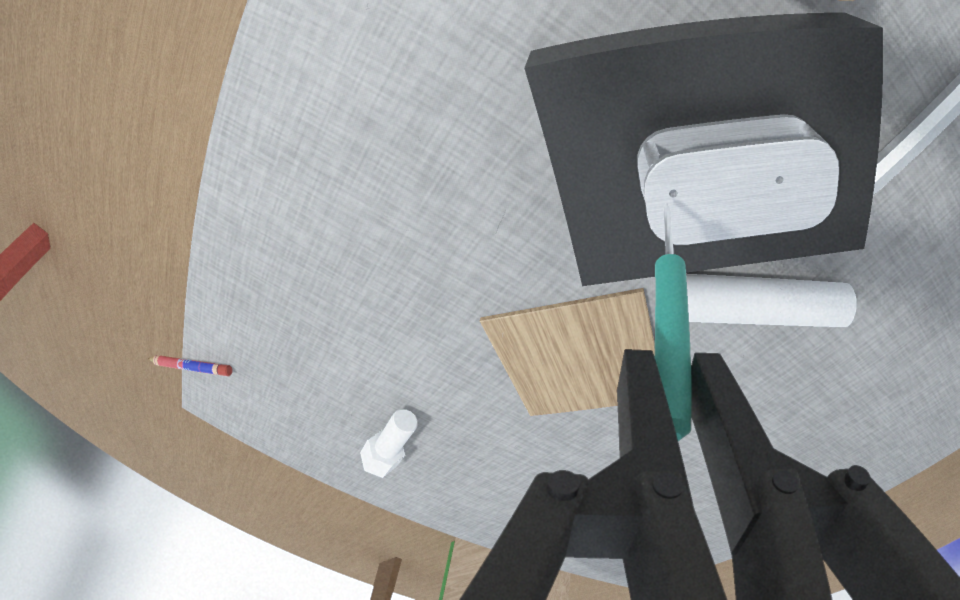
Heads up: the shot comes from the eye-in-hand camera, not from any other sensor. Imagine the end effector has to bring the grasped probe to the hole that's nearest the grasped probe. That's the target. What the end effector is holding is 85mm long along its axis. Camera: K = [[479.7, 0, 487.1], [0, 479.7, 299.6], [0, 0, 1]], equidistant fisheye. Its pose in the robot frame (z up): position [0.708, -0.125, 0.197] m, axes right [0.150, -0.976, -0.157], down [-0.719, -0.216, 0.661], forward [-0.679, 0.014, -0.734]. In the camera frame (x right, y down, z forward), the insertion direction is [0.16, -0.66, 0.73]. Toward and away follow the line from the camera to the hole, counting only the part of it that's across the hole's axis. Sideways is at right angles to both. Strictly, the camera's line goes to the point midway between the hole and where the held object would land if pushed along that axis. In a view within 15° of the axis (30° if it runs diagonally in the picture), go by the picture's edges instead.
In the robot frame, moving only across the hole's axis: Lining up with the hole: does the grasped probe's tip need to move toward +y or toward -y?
-y
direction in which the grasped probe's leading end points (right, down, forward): [0.25, -0.70, 0.67]
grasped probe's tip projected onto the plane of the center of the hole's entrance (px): (663, 194)
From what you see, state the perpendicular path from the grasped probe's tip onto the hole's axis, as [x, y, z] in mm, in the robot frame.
[1.3, -3.1, 0.0]
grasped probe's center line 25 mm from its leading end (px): (669, 250)
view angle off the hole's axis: 30°
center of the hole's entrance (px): (673, 193)
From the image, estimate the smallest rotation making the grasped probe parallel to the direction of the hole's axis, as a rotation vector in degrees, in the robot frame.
[5, 5, 0]
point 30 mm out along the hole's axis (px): (689, 244)
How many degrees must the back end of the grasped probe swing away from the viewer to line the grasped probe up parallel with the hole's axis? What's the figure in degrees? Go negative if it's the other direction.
-1
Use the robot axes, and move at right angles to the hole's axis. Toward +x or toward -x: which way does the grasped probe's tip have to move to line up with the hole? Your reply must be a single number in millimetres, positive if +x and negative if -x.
1.3
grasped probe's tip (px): (666, 202)
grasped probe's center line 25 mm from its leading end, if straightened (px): (678, 247)
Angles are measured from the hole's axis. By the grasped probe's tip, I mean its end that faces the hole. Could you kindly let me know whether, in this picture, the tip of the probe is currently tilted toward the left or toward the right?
The tip is tilted toward the right.
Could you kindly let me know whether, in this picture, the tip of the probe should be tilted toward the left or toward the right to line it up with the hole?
The tip should be tilted toward the left.
